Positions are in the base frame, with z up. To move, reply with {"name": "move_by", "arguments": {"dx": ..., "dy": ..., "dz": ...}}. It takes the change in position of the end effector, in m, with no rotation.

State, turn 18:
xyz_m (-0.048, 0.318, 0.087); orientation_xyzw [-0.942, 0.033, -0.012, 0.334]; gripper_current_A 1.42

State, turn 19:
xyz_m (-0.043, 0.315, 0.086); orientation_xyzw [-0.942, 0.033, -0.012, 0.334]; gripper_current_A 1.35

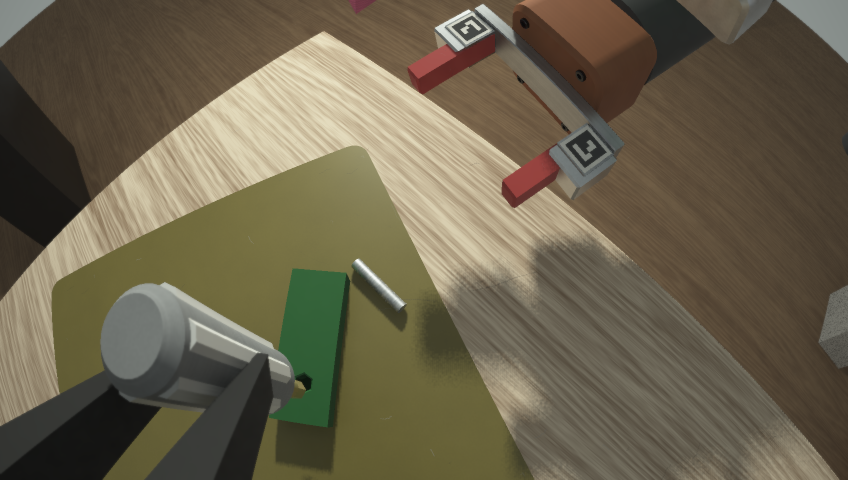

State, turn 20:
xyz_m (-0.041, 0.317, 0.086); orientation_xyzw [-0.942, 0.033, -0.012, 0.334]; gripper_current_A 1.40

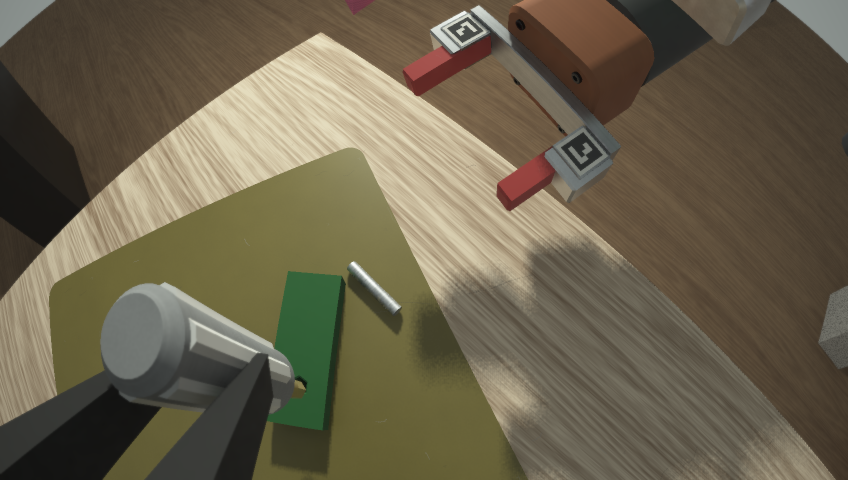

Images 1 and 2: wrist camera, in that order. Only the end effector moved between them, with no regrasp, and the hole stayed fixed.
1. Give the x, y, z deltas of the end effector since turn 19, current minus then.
(0.002, 0.002, 0.000)

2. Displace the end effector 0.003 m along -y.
{"name": "move_by", "arguments": {"dx": 0.000, "dy": -0.003, "dz": 0.000}}

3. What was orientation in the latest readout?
[-0.942, 0.033, -0.012, 0.334]
